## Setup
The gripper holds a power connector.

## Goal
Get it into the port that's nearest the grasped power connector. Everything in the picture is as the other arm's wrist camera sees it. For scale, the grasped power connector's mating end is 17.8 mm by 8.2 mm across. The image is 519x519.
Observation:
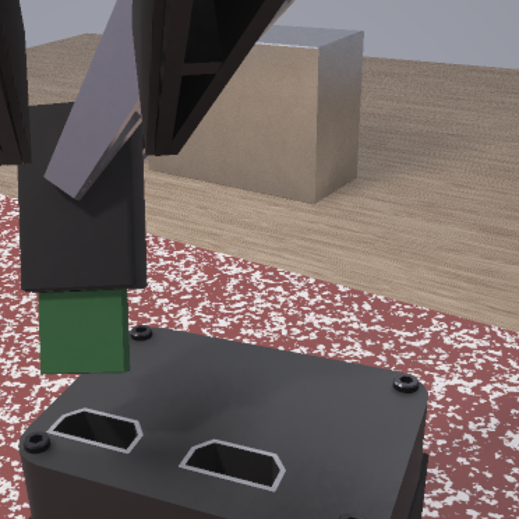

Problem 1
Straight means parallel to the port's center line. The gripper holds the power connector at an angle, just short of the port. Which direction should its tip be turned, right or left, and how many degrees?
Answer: Right, 6 degrees

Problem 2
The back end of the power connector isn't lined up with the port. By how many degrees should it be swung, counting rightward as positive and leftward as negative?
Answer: -6°

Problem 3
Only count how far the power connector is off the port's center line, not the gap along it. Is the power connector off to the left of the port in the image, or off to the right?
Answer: It's off to the left.

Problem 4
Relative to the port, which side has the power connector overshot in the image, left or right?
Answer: Left

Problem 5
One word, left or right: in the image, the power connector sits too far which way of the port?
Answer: left

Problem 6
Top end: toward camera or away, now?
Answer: away

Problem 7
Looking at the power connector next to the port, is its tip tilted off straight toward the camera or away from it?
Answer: Its tip is tilted off toward the camera.
